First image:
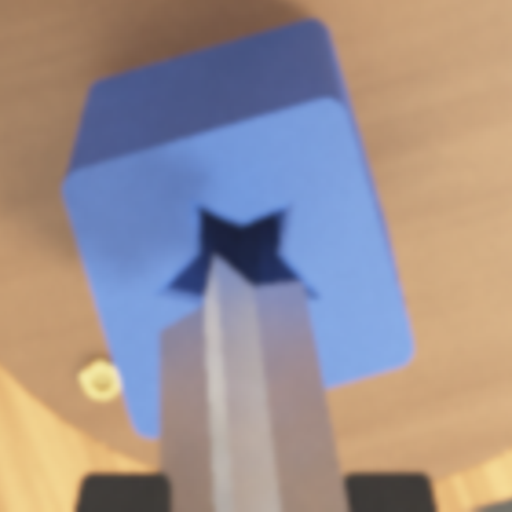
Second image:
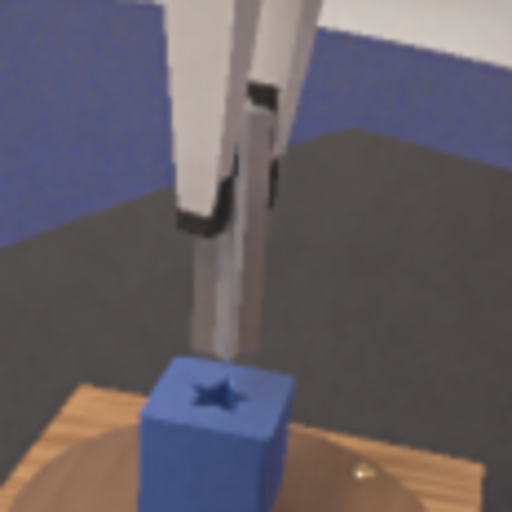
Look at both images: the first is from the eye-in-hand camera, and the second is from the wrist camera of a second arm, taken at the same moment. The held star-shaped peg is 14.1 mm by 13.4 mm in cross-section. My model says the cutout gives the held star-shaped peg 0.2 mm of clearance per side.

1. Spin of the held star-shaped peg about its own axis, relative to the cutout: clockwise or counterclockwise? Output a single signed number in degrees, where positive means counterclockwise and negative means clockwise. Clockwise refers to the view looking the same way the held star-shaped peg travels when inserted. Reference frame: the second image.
-16
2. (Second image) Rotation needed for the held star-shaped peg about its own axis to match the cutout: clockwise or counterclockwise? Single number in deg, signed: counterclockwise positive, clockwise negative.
+16
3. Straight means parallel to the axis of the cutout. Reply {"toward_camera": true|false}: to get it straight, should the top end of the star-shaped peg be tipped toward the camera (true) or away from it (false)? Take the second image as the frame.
{"toward_camera": false}
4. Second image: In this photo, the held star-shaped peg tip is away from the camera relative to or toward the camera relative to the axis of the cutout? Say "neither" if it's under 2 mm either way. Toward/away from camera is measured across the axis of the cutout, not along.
neither
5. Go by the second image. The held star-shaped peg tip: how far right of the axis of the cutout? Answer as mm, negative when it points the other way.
0.0
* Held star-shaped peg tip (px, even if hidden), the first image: (239, 325)
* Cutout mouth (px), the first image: (239, 269)
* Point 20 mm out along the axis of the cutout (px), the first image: (240, 370)
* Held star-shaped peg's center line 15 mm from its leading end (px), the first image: (247, 408)
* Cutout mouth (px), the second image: (220, 394)
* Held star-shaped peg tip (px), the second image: (223, 347)
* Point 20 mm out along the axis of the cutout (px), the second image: (225, 313)
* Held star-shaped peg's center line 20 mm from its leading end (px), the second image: (228, 263)
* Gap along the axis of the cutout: 11.7 mm
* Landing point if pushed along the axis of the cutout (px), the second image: (220, 394)
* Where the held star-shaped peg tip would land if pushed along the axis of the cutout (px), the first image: (238, 269)
